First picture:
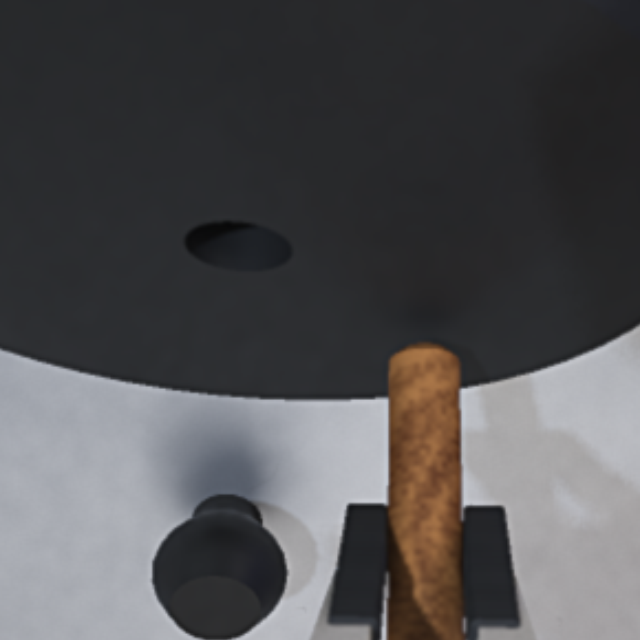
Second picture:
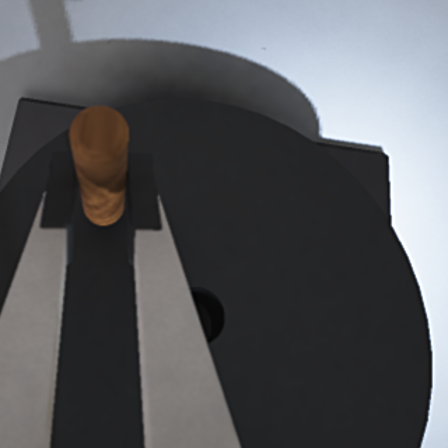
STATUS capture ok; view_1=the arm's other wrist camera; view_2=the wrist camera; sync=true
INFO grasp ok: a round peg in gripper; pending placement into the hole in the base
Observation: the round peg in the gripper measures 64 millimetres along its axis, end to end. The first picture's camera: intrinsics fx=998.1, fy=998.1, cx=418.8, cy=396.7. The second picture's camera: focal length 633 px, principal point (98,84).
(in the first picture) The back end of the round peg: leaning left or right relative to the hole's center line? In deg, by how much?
Right, 1°
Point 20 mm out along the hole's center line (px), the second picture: (209,305)
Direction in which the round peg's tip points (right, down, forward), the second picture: [0.02, 0.40, 0.92]
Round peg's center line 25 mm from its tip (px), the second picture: (102,183)
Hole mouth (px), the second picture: (197,315)
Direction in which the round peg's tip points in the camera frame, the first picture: [0.00, -0.93, 0.38]

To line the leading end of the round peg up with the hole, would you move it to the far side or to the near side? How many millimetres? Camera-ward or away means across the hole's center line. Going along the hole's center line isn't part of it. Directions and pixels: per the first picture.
Near side, 25.5 mm

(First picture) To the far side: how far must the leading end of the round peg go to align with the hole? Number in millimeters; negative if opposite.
-25.5
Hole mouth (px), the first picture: (238,247)
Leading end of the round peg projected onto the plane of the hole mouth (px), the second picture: (103,209)

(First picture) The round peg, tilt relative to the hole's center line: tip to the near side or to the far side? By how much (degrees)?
Far side, 3°
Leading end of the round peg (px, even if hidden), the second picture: (103,206)
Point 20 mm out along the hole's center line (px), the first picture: (226,385)
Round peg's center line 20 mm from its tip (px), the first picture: (424,472)
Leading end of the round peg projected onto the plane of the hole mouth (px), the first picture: (424,331)
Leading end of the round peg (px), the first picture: (424,354)

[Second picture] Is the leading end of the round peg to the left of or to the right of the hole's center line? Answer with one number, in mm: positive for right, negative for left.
-24.9

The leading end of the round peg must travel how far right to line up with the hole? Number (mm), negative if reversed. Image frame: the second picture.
24.9
